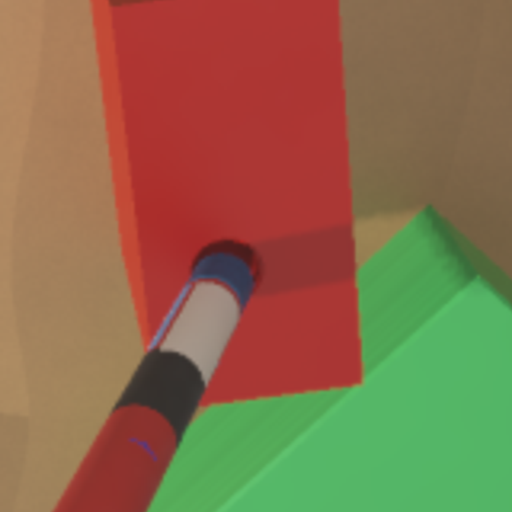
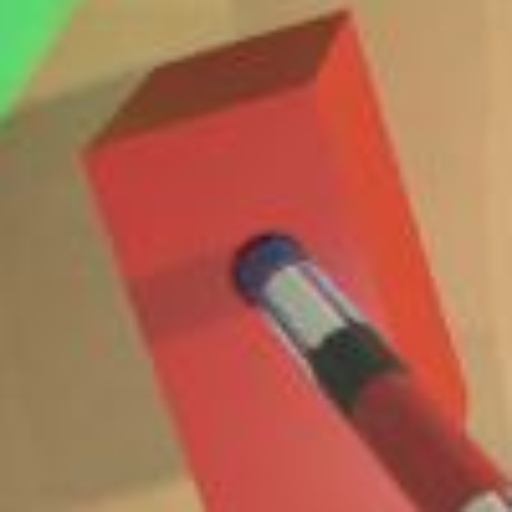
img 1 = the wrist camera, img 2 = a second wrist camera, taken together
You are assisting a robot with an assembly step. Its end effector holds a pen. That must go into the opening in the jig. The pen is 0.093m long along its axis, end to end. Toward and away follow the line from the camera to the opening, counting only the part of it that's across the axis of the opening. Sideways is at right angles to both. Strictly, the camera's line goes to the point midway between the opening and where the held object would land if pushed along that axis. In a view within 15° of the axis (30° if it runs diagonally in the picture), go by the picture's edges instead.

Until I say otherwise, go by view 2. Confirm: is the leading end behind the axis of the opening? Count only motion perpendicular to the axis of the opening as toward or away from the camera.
No
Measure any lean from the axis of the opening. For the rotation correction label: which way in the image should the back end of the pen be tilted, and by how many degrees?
Left, 18.4°
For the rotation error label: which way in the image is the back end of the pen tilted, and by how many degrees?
Right, 18.4°
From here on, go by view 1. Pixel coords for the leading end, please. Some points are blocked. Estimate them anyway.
[224, 279]
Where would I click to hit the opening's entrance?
[227, 272]
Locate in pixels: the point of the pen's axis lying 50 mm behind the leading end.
[123, 468]
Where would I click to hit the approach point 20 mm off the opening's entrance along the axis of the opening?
[255, 350]
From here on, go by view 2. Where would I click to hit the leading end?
[272, 269]
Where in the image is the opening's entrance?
[270, 272]
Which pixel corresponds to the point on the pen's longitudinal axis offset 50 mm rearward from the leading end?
[412, 435]
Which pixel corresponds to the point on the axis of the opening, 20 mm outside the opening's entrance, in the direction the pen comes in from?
[247, 329]
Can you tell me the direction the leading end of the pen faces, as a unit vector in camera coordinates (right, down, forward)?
[-0.33, -0.39, 0.86]
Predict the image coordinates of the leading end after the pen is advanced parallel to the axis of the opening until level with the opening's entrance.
[273, 267]
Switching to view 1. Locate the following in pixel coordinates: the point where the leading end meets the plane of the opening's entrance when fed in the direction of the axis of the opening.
[223, 275]
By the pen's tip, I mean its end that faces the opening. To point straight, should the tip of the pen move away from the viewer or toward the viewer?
toward
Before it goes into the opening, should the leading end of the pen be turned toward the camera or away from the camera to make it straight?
toward
